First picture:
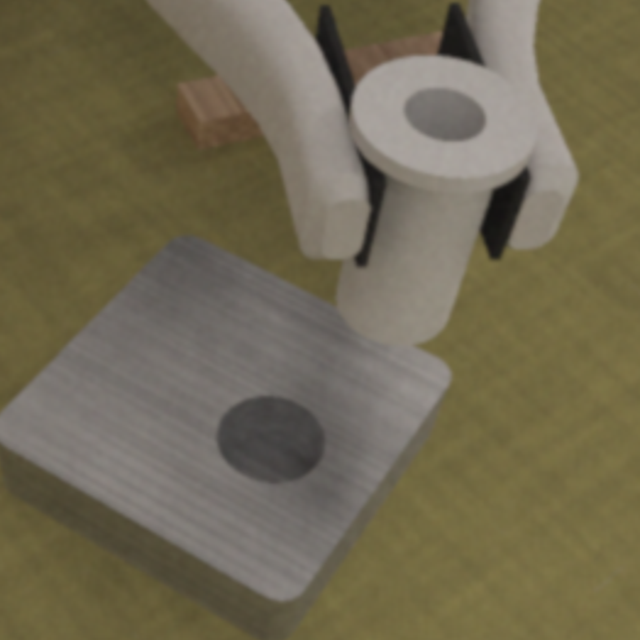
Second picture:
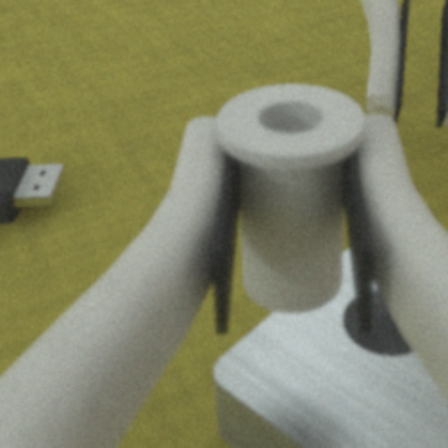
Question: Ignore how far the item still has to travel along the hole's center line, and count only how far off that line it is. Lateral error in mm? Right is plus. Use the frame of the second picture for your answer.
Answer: -15.7 mm
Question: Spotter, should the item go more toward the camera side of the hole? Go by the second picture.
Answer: No
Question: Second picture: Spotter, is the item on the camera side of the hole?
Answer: Yes
